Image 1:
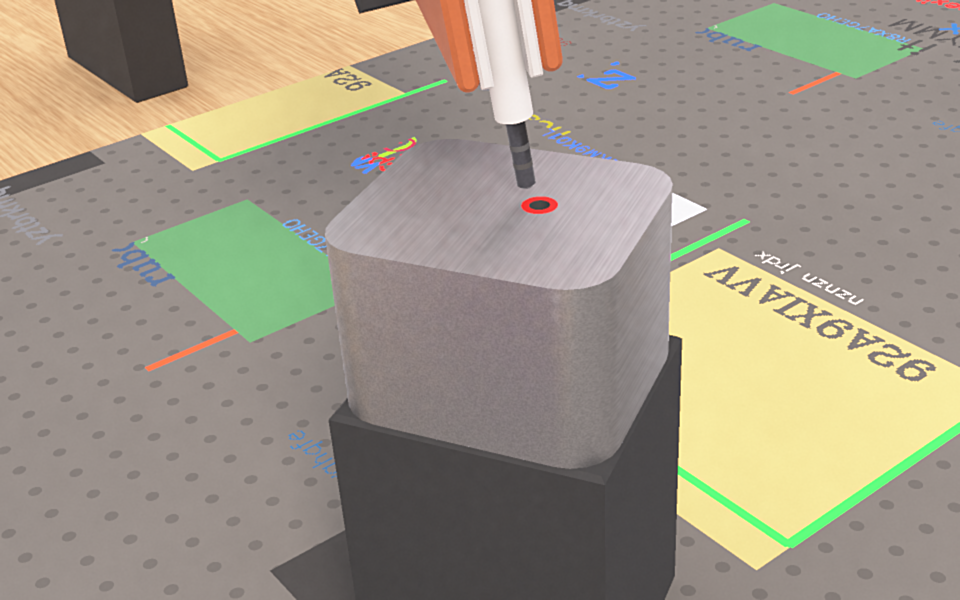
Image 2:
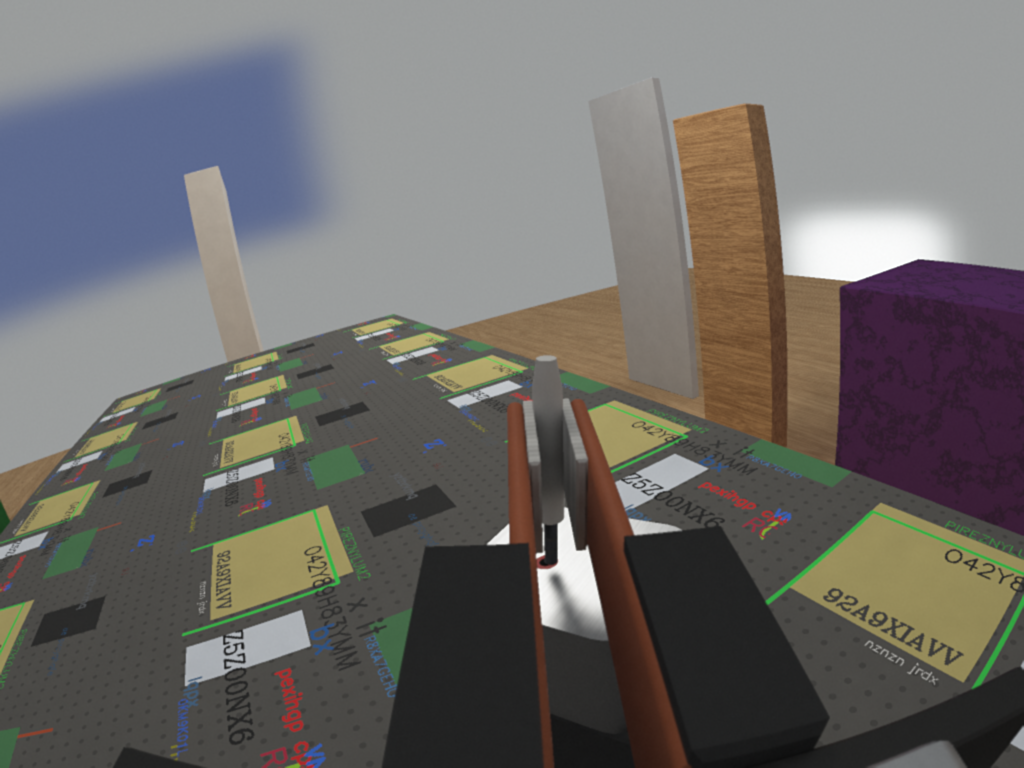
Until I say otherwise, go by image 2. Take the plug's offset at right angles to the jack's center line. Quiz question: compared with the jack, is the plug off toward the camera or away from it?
Toward it

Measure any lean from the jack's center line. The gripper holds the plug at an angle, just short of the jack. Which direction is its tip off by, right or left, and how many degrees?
Left, 7 degrees

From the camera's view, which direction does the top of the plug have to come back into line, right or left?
Left

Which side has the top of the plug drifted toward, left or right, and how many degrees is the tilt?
Right, 7°

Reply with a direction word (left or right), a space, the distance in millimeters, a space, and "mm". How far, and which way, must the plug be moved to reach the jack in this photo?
left 1 mm
